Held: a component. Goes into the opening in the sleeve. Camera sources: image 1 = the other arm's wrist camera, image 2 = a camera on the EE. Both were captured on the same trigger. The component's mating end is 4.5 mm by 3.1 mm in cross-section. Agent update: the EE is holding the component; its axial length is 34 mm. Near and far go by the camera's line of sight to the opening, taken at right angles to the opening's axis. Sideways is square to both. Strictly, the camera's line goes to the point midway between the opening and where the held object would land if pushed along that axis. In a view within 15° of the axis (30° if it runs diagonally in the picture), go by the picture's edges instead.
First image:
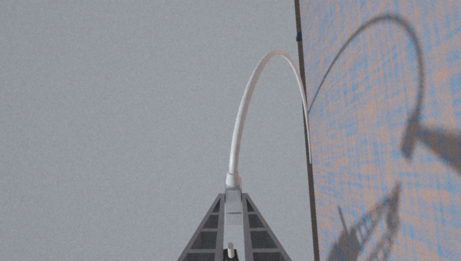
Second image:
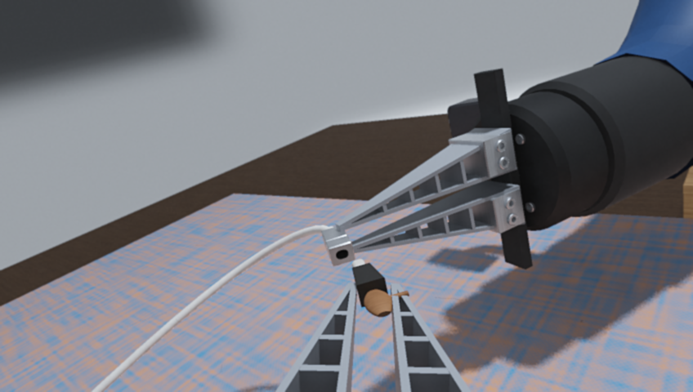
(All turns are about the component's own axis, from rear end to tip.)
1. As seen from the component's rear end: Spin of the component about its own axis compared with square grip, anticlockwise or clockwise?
anticlockwise
